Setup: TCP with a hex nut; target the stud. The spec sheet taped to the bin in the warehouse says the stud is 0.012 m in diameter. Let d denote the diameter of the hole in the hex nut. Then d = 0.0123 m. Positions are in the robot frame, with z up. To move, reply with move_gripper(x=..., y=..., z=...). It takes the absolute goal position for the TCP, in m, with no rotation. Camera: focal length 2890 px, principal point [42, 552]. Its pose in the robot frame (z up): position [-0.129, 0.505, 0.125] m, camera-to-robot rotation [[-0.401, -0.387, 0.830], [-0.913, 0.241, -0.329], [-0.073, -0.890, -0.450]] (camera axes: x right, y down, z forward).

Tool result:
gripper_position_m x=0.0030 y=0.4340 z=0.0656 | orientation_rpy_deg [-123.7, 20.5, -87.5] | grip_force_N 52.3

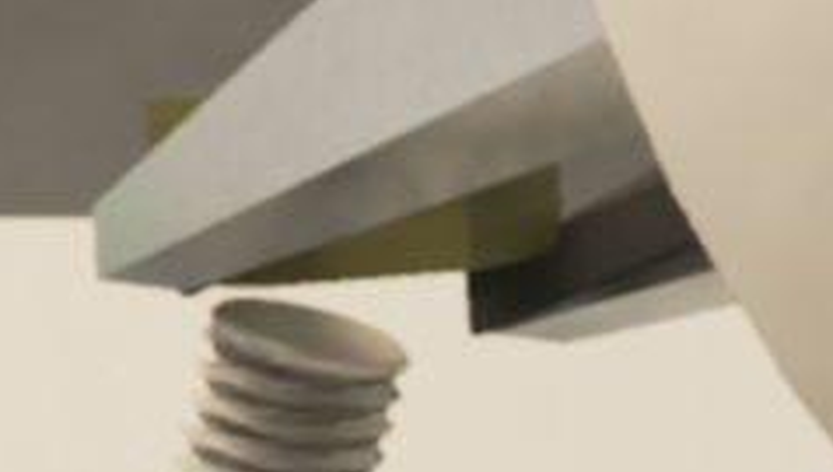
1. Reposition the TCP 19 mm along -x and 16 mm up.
move_gripper(x=-0.0160, y=0.4340, z=0.0816)
